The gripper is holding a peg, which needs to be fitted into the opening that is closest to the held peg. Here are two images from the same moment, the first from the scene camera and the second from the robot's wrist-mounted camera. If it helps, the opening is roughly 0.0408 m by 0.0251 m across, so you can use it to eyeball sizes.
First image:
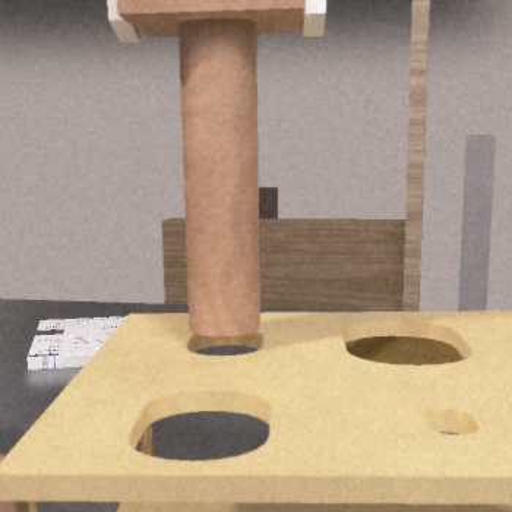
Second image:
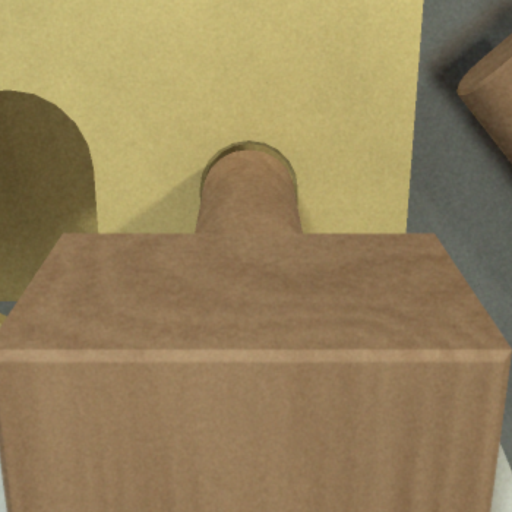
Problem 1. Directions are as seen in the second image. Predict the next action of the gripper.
It's lined up and straight, so guide it straight in.
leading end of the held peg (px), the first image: (225, 327)
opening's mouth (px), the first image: (225, 341)
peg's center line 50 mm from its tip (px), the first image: (222, 186)
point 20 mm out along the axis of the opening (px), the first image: (224, 286)
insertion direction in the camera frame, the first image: [0.02, 0.97, 0.25]
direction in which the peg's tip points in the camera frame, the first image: [0.02, 0.97, 0.25]
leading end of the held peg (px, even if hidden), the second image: (248, 222)
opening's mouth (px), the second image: (248, 217)
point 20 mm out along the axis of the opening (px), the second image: (248, 239)
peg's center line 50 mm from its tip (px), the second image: (248, 286)
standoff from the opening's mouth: 5.2 mm
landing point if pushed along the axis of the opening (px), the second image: (248, 217)
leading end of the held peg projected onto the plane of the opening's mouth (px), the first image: (226, 341)
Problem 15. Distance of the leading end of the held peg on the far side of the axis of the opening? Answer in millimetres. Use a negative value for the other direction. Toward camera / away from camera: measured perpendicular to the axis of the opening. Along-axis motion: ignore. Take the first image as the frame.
0.0
